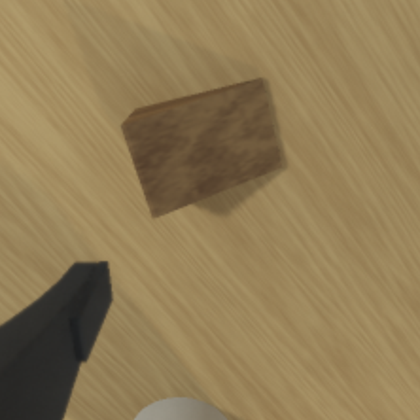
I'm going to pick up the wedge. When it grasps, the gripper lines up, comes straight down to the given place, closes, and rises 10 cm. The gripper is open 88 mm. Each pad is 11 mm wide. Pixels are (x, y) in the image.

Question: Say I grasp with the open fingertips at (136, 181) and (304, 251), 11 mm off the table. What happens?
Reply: A finger catches its edge, and pushes it aside.
